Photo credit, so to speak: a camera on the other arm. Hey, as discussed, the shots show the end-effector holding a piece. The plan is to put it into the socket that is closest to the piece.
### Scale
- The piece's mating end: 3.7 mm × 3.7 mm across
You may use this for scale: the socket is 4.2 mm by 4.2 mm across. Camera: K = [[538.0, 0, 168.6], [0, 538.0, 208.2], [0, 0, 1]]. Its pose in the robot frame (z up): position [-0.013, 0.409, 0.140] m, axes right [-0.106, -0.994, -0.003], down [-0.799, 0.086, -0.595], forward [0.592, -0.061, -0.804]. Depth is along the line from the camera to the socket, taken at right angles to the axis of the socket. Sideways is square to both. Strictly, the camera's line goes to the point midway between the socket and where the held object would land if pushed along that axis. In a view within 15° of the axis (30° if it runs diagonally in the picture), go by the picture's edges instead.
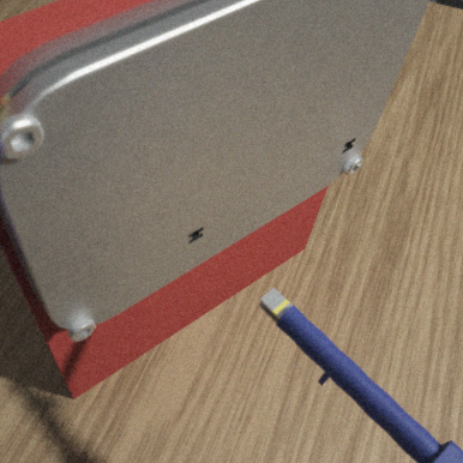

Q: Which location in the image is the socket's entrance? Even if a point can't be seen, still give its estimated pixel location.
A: (195, 235)
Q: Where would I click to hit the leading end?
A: (265, 296)
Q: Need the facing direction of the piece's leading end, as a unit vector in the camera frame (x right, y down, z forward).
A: [-0.65, -0.63, 0.43]
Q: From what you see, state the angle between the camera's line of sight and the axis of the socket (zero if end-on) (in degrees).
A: 65 degrees
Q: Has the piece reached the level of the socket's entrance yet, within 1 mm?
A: no
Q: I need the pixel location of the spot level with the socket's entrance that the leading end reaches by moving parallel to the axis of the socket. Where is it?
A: (188, 208)
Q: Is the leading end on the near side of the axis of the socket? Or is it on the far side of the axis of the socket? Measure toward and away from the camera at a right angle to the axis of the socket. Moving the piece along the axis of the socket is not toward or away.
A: near side
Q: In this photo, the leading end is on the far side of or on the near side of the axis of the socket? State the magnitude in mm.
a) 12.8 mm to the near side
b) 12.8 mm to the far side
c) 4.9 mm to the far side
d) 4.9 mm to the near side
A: a
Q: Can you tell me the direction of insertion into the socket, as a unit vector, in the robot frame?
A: [0.88, 0.48, 0.00]
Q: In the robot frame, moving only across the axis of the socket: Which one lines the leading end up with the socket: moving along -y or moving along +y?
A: -y
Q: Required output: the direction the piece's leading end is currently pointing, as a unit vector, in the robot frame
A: [0.83, 0.56, 0.03]
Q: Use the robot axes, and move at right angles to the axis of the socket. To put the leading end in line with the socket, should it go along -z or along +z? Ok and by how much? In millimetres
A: -z, 12.8 mm
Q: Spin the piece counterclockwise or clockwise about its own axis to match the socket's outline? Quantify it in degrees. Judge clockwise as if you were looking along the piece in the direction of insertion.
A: Unclear from this view: probably between 16 degrees clockwise and 14 degrees counterclockwise. I'd look again from closer, or from another side.
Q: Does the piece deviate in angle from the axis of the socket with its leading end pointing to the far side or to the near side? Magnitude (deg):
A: near side, 4 degrees
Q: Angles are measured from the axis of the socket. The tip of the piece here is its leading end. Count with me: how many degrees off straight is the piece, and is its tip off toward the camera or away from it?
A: 4 degrees, toward the camera.
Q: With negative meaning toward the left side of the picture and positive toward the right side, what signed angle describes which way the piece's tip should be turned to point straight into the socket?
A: +5°
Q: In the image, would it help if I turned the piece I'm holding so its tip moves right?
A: Yes
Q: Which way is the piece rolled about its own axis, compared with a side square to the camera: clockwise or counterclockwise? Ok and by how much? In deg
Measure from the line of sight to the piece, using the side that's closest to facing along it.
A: Unclear from this view: somewhere between 37 degrees clockwise and 6 degrees clockwise. I'd look again from closer, or from another side.
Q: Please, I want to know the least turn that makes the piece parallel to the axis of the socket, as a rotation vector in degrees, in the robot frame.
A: [-1, 1, -6]
